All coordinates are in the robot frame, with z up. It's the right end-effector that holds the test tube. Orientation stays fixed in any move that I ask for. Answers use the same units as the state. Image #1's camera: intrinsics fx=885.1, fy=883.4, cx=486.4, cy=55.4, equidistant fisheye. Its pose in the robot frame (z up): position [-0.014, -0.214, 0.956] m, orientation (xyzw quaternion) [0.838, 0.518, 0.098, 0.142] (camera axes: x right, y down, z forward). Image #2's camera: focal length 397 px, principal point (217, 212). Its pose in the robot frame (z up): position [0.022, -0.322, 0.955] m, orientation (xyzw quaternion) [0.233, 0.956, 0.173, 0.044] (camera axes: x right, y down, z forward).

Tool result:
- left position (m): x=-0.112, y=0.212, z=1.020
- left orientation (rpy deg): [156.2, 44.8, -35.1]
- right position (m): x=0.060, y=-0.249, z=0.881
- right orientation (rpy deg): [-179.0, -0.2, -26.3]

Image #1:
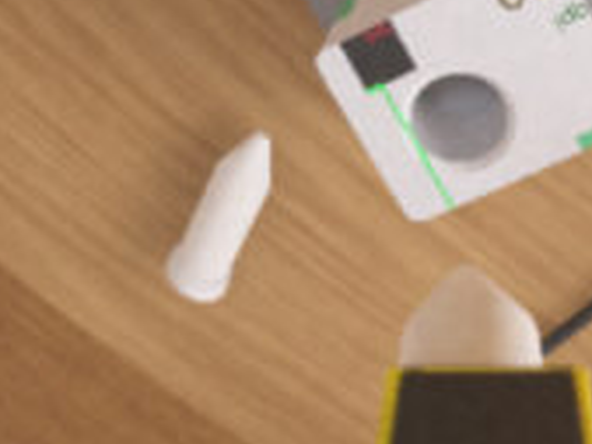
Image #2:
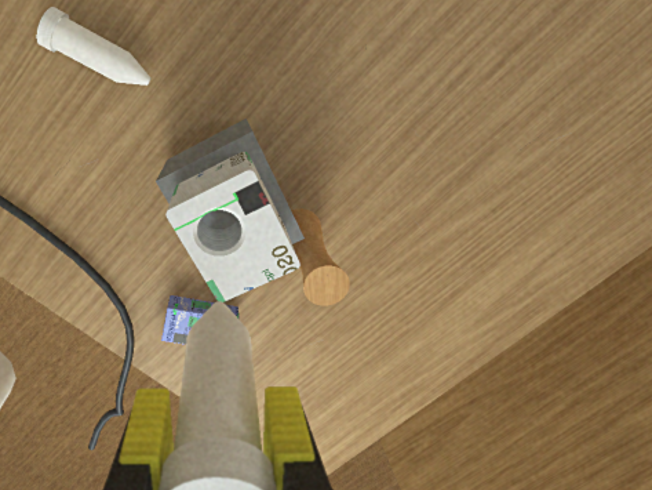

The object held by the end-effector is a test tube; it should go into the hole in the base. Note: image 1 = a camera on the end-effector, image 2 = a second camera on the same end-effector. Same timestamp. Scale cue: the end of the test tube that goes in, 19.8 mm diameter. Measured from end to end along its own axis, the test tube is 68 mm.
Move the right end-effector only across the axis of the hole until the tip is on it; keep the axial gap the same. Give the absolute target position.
x=0.059, y=-0.251, z=0.881
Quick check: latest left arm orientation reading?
[156.2, 44.8, -35.1]
